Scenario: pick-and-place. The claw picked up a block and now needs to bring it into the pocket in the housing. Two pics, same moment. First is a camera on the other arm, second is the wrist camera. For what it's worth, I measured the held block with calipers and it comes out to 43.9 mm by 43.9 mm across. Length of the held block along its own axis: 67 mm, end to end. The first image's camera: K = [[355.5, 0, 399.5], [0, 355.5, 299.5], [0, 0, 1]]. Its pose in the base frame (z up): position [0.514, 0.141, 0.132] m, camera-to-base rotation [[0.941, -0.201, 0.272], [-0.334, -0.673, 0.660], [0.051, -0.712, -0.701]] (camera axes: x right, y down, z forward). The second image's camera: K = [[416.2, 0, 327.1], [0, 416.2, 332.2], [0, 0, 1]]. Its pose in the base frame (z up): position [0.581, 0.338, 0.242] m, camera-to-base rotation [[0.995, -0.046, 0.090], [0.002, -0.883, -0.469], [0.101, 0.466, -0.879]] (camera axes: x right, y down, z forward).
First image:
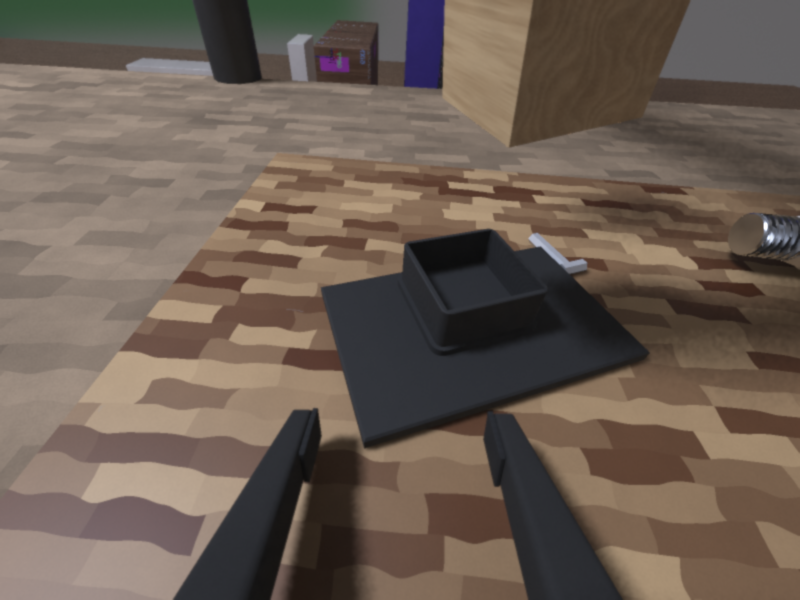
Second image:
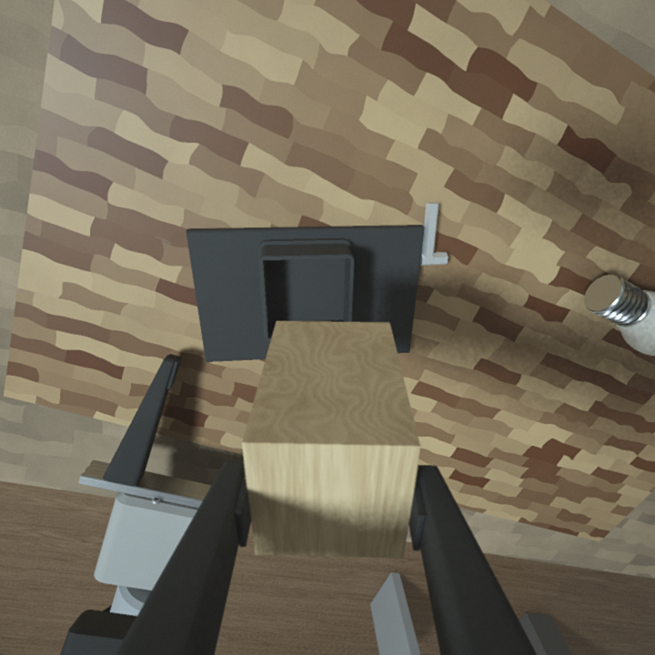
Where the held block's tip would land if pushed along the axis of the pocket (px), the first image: (487, 266)
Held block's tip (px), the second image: (332, 369)
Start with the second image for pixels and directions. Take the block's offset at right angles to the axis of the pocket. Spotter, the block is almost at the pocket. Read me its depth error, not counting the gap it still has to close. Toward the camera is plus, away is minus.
-4 mm
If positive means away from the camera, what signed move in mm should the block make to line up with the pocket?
-4 mm
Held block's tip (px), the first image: (533, 106)
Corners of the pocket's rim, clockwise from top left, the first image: (407, 243), (491, 229), (545, 288), (447, 310)
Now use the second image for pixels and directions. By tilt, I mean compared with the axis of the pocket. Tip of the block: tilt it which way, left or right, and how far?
6.8° to the left
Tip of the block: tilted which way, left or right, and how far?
6.8° to the right
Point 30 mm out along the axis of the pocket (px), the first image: (487, 205)
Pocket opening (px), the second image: (307, 299)
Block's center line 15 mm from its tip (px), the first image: (544, 51)
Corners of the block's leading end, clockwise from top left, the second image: (276, 320), (389, 322), (381, 412), (281, 410)
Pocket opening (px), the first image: (472, 264)
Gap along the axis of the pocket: 6.6 cm
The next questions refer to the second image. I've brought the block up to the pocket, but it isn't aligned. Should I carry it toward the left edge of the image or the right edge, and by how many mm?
The left edge, 6 mm
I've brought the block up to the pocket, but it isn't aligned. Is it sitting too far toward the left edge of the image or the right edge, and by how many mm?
The right edge, 6 mm
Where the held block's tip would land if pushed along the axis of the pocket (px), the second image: (319, 304)
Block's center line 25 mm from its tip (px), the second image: (331, 407)
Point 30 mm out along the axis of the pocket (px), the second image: (311, 324)
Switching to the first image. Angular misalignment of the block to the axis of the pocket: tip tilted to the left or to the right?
Right
